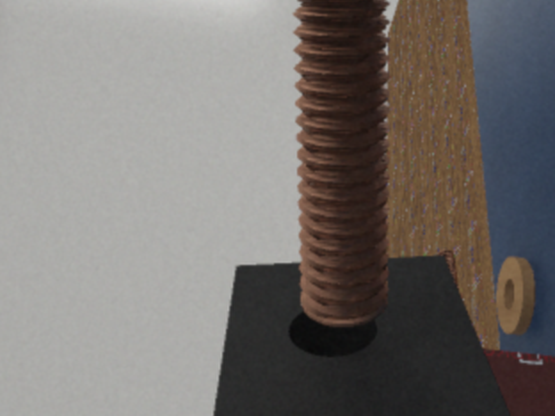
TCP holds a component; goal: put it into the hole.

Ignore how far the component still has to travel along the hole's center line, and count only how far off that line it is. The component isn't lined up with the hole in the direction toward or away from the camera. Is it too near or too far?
Too near

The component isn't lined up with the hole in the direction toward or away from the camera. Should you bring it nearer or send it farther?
Farther

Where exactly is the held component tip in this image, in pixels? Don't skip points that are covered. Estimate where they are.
(344, 303)

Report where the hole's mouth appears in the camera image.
(333, 328)

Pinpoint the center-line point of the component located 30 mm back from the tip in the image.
(341, 40)

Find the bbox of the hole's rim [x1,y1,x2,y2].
[288, 303, 377, 356]

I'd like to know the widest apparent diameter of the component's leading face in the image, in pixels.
85 px

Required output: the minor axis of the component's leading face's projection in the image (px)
48 px

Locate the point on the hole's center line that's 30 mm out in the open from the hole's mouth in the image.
(329, 79)

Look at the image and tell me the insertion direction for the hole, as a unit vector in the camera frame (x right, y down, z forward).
[0.01, 0.97, 0.23]

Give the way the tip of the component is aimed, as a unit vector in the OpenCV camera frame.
[0.01, 0.97, 0.23]

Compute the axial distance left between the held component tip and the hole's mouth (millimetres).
4.7 mm

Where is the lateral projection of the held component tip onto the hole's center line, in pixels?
(332, 292)

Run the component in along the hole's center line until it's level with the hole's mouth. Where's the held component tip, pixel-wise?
(345, 340)
